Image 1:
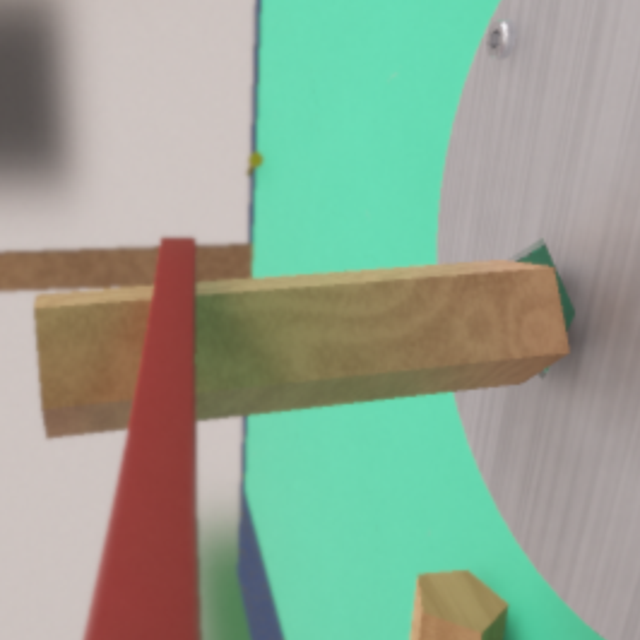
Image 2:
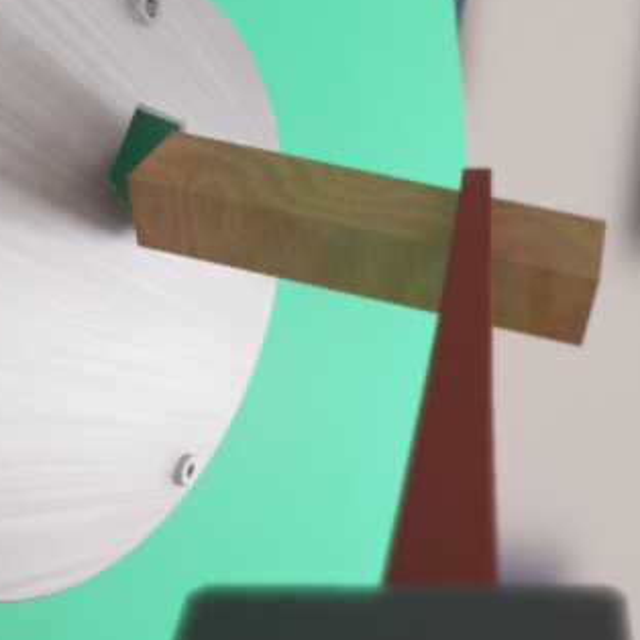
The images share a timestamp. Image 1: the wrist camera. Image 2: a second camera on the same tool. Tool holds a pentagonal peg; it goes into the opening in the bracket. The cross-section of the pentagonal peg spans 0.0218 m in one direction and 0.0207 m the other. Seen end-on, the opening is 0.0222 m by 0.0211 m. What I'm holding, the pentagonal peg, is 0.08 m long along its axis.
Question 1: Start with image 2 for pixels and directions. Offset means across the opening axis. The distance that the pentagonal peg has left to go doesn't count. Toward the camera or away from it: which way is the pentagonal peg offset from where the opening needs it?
Toward

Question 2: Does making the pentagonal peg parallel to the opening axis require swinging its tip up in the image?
No

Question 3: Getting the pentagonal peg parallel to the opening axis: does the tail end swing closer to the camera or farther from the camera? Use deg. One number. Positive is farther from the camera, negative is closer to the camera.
2

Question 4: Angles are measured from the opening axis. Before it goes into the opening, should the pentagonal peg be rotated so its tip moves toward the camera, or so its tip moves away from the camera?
It should be rotated so its tip moves toward the camera.

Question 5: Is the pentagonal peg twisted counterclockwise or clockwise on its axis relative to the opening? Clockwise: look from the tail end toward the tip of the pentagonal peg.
Clockwise
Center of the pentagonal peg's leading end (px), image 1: (524, 318)
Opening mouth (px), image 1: (529, 307)
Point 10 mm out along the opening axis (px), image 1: (475, 310)
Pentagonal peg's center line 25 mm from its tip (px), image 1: (386, 331)
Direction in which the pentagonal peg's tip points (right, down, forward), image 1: [0.98, -0.08, 0.20]
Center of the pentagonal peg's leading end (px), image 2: (167, 191)
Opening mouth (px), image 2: (155, 165)
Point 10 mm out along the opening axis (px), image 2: (207, 171)
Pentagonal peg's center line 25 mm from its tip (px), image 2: (295, 219)
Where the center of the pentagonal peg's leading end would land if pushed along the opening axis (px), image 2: (147, 189)
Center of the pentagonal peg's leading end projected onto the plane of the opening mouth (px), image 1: (545, 317)

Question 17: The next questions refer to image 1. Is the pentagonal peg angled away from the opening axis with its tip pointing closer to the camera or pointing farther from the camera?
Farther

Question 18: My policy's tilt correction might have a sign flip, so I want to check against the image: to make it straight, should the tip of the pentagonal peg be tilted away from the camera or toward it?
The tip should be tilted toward the camera.
